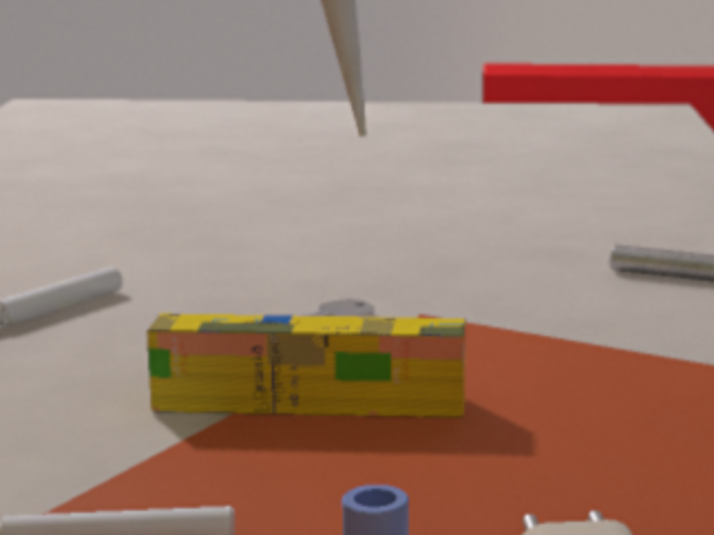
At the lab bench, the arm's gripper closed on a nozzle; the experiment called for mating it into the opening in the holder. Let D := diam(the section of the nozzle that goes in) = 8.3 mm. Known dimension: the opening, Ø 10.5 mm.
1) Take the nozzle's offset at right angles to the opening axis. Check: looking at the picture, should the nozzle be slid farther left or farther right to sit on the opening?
Farther right

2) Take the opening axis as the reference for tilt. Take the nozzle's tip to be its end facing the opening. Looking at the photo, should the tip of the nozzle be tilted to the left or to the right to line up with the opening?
To the left.
